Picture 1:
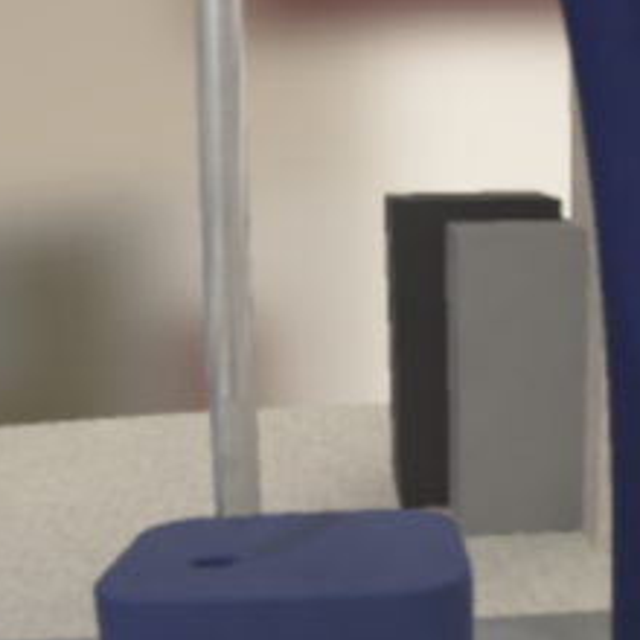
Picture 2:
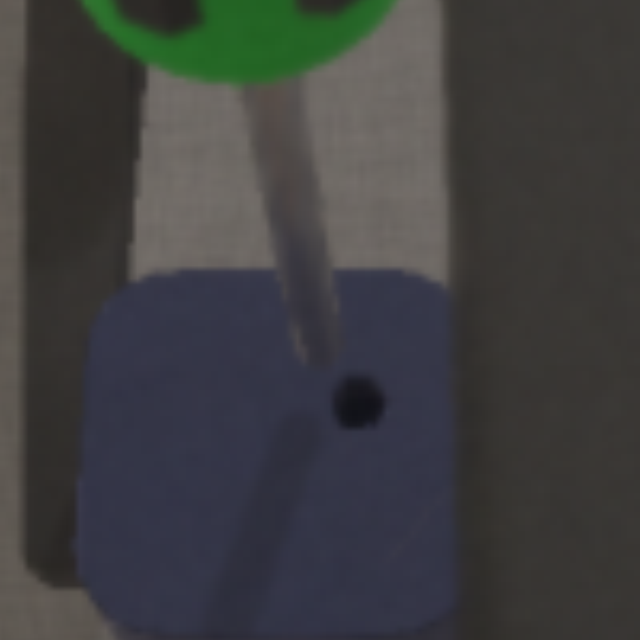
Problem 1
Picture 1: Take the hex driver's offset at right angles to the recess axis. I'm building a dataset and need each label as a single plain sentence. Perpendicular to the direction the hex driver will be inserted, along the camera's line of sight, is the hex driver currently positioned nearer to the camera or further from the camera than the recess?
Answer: It is positioned nearer to the camera.
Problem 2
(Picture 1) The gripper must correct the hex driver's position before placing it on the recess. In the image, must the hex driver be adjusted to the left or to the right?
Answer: To the left
